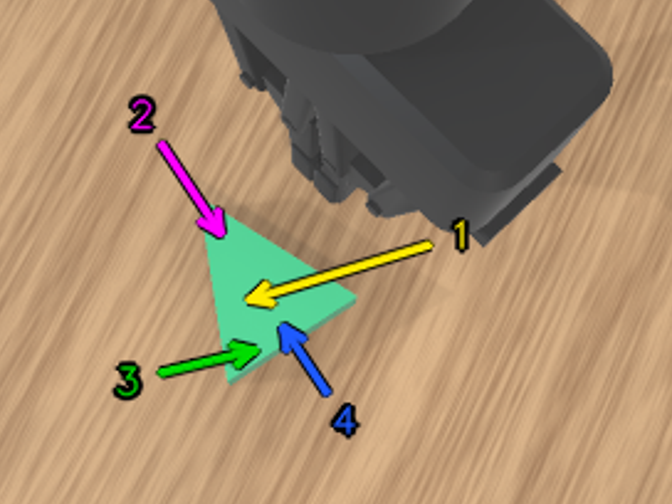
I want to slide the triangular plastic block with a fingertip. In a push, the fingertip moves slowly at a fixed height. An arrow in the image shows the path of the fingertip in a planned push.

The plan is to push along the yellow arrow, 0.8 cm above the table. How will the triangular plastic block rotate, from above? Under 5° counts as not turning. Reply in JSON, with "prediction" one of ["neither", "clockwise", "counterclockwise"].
{"prediction": "clockwise"}
